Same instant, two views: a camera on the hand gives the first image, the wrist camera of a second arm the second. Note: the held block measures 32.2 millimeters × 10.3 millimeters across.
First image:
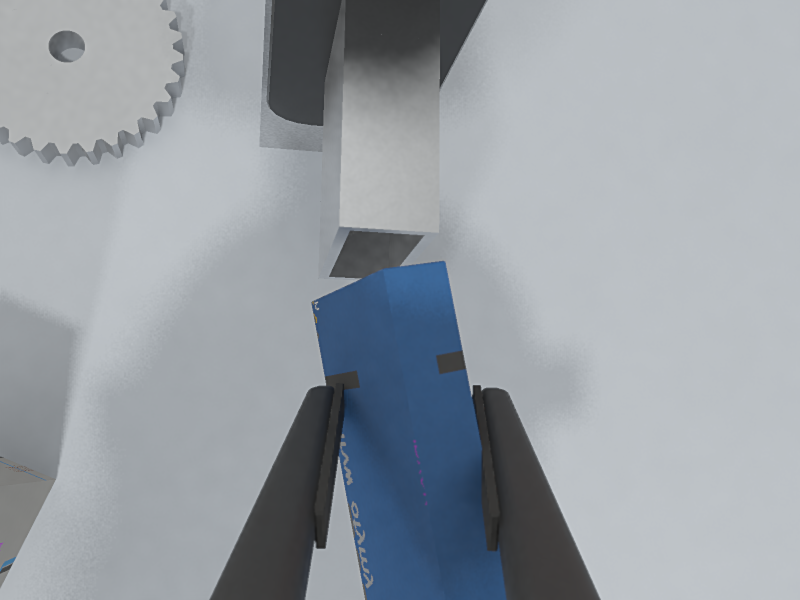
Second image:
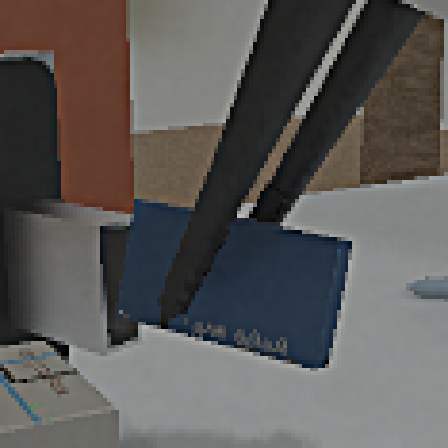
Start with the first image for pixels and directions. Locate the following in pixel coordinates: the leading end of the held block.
(371, 282)
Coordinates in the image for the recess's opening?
(371, 258)
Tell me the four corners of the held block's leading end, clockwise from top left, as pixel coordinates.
(311, 301), (382, 268), (445, 260), (363, 293)
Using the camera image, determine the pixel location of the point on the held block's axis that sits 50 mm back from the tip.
(429, 590)
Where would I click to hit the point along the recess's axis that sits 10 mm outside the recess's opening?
(370, 314)
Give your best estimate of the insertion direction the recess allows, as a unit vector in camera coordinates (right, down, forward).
[0.01, -0.98, 0.19]
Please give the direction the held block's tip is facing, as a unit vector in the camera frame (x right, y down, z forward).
[-0.19, -0.98, 0.08]
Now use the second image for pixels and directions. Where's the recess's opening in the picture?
(121, 286)
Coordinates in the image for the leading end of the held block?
(134, 258)
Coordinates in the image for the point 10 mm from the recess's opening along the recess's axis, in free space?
(147, 293)
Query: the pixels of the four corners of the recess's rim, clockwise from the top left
(104, 231), (134, 223), (138, 337), (108, 348)
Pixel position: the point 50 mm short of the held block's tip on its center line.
(304, 297)
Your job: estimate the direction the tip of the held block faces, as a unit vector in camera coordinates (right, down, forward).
[-0.83, -0.27, 0.48]
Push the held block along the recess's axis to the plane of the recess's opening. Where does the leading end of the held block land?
(117, 254)
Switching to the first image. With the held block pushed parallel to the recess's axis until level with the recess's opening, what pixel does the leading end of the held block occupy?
(372, 244)
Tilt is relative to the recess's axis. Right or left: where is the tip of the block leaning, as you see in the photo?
left
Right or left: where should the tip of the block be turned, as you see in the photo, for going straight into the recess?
right
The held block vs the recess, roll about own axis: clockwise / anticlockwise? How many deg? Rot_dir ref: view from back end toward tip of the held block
Clockwise, 14°
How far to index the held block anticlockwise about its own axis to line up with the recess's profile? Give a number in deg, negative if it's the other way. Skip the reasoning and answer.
14
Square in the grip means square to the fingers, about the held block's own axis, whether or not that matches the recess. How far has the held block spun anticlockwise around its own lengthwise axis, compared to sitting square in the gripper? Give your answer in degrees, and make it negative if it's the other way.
-26
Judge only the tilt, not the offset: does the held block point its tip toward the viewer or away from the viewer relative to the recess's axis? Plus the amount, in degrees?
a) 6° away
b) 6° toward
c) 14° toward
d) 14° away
b
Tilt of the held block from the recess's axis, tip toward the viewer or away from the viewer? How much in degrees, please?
Toward, 6°
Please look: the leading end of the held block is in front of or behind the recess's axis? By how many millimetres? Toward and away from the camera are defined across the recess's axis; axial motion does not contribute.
In front, 9.6 mm
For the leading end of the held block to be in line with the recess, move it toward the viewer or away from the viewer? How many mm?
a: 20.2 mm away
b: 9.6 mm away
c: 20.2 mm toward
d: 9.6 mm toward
b
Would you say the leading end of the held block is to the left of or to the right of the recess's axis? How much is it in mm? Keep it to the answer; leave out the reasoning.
Right, 0.1 mm
